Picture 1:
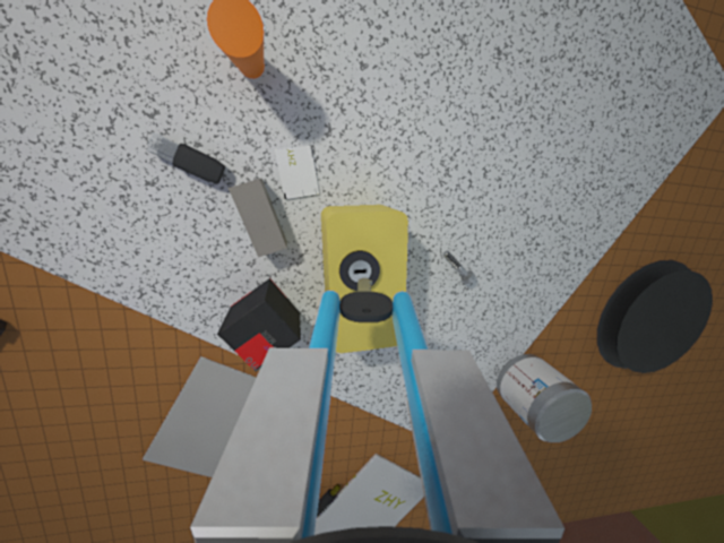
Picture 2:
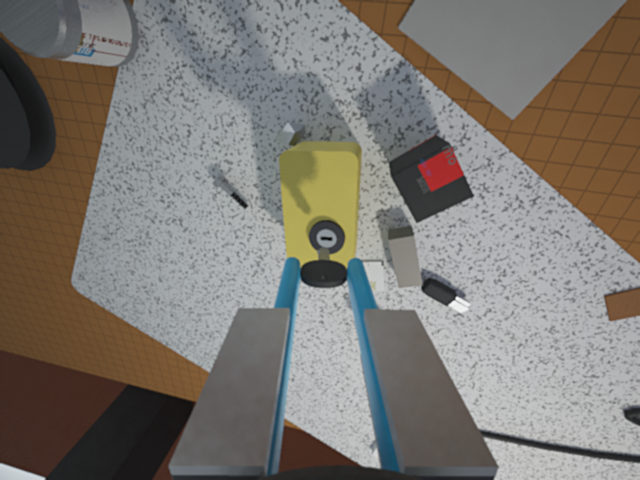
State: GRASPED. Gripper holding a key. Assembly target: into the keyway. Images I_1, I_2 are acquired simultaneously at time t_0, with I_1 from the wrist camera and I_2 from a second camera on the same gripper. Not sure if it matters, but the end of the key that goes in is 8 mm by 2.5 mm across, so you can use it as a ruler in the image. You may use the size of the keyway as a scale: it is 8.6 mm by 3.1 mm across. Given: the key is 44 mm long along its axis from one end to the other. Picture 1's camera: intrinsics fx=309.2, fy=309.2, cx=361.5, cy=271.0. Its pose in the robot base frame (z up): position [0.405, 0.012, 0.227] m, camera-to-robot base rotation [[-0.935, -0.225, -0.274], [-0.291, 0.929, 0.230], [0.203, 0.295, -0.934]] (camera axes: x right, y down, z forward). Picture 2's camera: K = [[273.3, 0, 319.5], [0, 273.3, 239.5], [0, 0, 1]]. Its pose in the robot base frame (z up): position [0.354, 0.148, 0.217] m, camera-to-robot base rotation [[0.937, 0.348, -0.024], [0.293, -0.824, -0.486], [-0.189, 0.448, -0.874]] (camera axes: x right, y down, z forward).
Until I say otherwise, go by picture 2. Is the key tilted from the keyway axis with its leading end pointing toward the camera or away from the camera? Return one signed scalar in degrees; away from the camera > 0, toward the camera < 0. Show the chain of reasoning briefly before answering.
Leading end at x=322, y=249
30 mm back along its center line: x=323, y=271
If it were straight, that would be at x=313, y=274
The difference has a component of 6.2 px toward the camera
At about 1.47 px/mm, that's 6.2 / 1.47 = 4.2 mm
Its back end leans asin(4.2 / 30) = 8° that way, so its leading end points away from the camera
So: +8

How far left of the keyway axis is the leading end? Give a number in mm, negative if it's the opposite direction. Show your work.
Leading end at x=322, y=249, keyway at x=326, y=238
Gap along the axis ≈ 15.5 mm
Pushed straight in, it lands at x=326, y=238
Its miss has a component of 0.2 px right
Scale that way ≈ 1.42 px/mm
Offset = 0.2 / 1.42 = 0.1 mm
So: -0.1

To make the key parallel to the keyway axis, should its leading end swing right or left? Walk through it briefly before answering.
Leading end at x=322, y=249
30 mm back along its center line: x=323, y=271
If it were straight, that would be at x=313, y=274
The difference has a component of 8.7 px right
At about 1.8 px/mm, that's 8.7 / 1.8 = 4.8 mm
Its back end leans asin(4.8 / 30) = 9° that way, so its leading end points left
So: right

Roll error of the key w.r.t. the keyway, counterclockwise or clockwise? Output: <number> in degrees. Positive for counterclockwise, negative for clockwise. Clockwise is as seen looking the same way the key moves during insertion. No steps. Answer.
-1
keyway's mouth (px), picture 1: x=360, y=271
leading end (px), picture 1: x=365, y=279
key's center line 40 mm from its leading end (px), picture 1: x=366, y=314
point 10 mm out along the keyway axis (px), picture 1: x=363, y=276
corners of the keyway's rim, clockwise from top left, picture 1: x=353, y=269, x=366, y=268, x=366, y=273, x=353, y=274
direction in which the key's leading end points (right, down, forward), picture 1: [-0.01, -0.38, 0.92]
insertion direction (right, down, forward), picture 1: [-0.20, -0.29, 0.93]
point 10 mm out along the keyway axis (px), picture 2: x=324, y=245
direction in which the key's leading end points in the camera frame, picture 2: [-0.01, -0.38, 0.92]
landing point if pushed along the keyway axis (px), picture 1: x=359, y=271

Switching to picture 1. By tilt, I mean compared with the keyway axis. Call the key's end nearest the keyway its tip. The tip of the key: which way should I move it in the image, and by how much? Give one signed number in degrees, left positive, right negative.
11°
